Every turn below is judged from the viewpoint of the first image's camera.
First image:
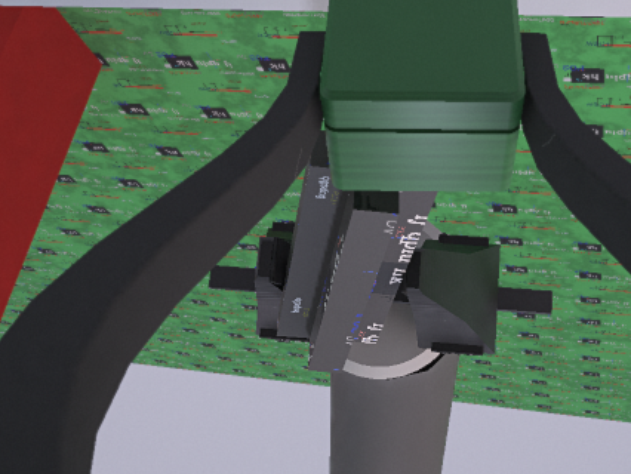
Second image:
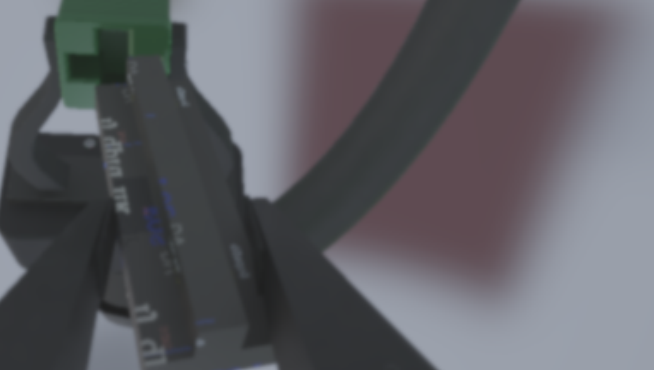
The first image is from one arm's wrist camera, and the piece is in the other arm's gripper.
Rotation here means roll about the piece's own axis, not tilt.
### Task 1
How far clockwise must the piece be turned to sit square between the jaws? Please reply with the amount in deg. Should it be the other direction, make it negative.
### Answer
5.3
